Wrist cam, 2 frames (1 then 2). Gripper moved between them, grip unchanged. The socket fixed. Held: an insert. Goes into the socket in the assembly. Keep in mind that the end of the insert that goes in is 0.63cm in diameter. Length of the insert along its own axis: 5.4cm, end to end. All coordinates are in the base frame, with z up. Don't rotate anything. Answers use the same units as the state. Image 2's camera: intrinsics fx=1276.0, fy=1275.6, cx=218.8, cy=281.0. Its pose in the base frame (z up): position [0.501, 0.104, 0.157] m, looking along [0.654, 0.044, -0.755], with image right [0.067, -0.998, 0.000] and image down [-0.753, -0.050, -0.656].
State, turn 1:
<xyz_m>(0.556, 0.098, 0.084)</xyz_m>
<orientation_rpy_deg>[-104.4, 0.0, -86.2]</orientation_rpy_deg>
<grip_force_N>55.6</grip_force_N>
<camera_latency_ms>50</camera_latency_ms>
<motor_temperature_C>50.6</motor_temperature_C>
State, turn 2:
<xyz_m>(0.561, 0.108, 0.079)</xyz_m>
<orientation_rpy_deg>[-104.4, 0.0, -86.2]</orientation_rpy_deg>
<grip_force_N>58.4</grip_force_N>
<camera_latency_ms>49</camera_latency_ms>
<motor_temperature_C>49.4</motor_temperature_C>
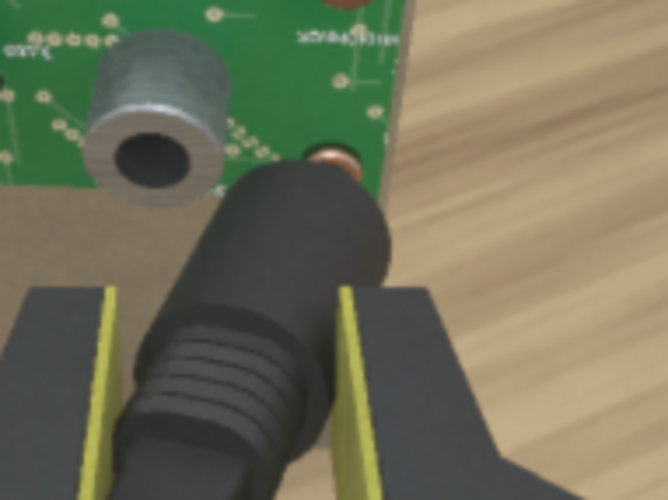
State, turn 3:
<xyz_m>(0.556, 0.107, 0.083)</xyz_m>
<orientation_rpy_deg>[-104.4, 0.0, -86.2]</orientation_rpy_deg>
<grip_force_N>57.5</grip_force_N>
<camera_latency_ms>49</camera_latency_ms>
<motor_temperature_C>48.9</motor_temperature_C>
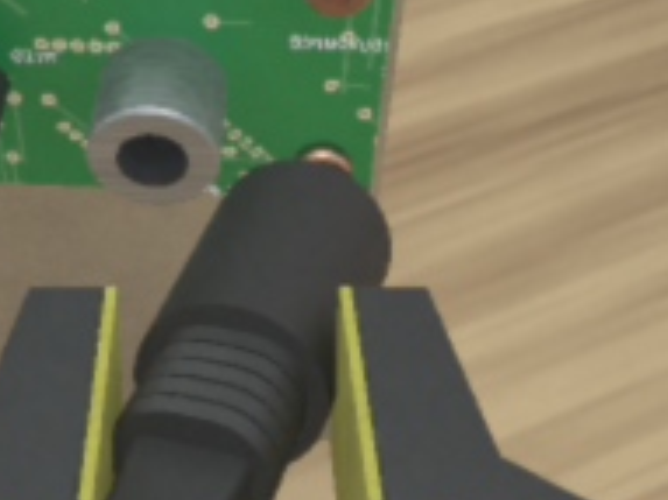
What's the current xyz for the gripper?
(0.556, 0.107, 0.083)
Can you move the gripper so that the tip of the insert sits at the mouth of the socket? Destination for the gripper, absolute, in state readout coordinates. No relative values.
(0.563, 0.124, 0.079)
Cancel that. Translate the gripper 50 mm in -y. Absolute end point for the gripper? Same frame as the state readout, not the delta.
(0.556, 0.057, 0.083)
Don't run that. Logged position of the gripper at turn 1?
(0.556, 0.098, 0.084)
